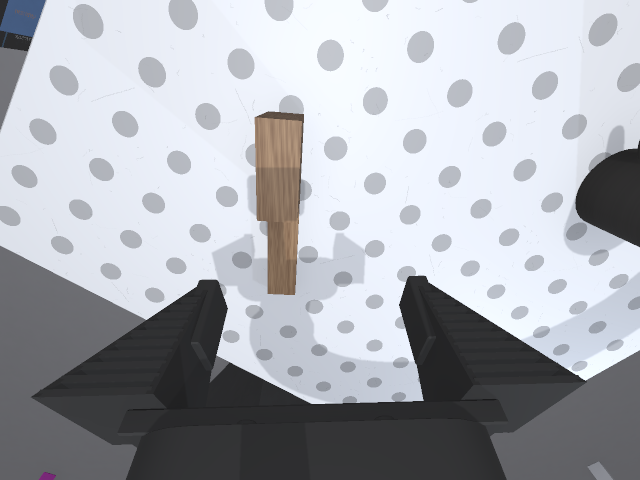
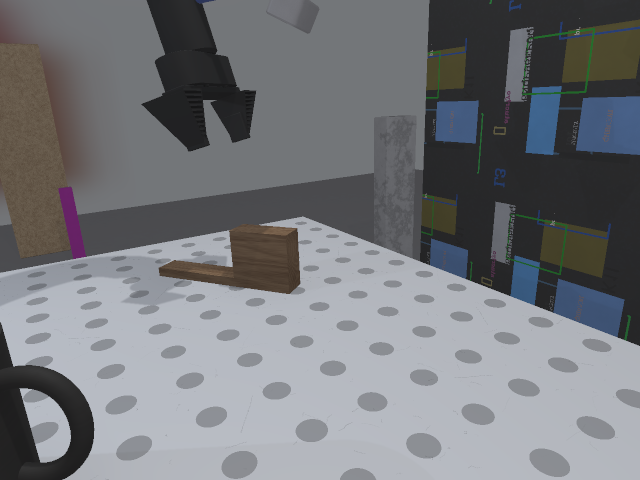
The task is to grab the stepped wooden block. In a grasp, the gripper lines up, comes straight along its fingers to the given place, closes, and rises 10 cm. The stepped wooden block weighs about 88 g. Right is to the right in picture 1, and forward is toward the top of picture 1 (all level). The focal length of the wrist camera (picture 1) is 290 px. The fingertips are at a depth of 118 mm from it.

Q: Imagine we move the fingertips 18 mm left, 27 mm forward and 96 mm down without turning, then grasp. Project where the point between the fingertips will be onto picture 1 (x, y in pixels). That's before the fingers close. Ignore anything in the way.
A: [284, 171]

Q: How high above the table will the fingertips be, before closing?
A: 58 mm

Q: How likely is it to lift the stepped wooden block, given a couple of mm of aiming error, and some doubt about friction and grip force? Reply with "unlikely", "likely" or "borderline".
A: likely

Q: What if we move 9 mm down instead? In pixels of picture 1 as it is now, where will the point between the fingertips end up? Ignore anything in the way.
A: [313, 280]

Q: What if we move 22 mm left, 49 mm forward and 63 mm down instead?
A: [270, 144]

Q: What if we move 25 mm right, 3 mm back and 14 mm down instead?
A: [367, 278]

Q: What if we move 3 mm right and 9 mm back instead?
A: [322, 310]

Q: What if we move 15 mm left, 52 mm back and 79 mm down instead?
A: [293, 283]

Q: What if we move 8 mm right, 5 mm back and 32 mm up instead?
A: [340, 365]

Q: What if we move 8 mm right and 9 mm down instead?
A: [332, 279]

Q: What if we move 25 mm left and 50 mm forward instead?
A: [235, 171]
